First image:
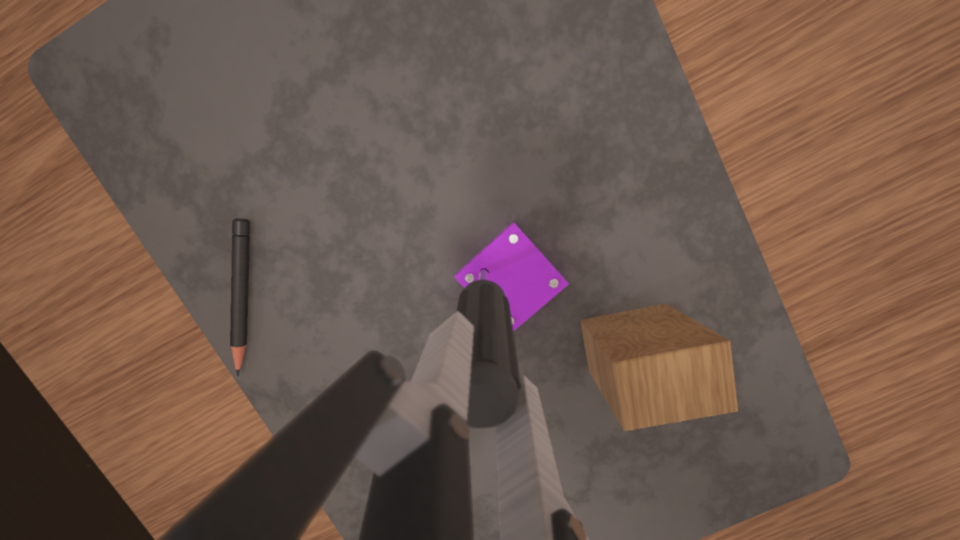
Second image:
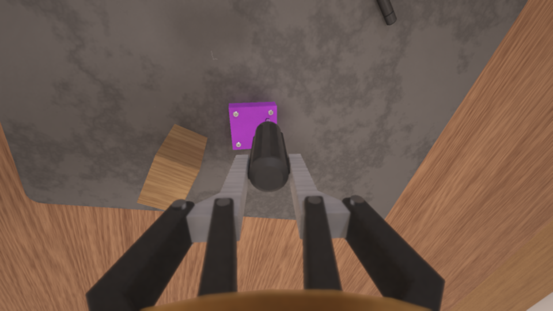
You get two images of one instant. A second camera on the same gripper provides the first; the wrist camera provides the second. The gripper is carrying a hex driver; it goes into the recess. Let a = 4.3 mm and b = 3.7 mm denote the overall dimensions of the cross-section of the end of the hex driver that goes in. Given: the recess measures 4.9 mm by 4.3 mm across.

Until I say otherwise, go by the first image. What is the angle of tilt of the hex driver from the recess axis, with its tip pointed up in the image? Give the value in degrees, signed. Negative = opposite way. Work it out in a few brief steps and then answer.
Tip at (483, 273)
50 mm back along its center line: (482, 317)
If it were straight, that would be at (480, 297)
The difference has a component of 20.3 px down in the image
At about 2.59 px/mm, that's 20.3 / 2.59 = 7.8 mm
Its tail end leans asin(7.8 / 50) = 9° that way, so its tip points up in the image
Answer: 9
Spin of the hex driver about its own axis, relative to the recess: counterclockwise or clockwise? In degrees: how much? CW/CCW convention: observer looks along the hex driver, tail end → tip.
Unclear from this view: probably between 8 degrees clockwise and 20 degrees counterclockwise. I'd look again from closer, or from another side.
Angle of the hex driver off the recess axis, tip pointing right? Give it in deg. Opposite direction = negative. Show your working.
Tip at (483, 273)
50 mm back along its center line: (482, 317)
If it were straight, that would be at (480, 297)
The difference has a component of 1.8 px right
At about 2.67 px/mm, that's 1.8 / 2.67 = 0.7 mm
Its tail end leans asin(0.7 / 50) = 1° that way, so its tip points left
Answer: -1
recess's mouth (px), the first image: (484, 272)
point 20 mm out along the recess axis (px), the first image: (483, 280)
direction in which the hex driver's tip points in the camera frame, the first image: [0.02, -0.33, 0.95]
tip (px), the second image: (267, 120)
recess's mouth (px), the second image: (267, 120)
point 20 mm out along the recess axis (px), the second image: (270, 129)
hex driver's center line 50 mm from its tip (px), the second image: (268, 140)
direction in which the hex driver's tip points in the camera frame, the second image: [-0.04, -0.42, 0.91]
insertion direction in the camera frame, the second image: [-0.16, -0.50, 0.85]
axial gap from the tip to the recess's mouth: 1.7 mm
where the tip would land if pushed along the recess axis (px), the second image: (267, 120)
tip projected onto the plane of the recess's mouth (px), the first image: (483, 272)
